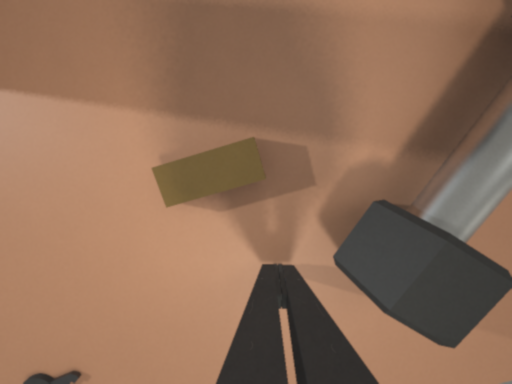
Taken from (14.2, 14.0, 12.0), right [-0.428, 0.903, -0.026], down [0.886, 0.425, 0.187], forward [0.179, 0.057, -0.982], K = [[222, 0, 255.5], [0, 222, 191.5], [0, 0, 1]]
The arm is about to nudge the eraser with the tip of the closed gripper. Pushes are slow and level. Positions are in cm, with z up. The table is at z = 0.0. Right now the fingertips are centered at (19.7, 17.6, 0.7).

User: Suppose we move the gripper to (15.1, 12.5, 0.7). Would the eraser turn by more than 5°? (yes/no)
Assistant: yes

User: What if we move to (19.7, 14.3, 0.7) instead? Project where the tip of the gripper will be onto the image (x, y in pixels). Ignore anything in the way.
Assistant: (224, 244)
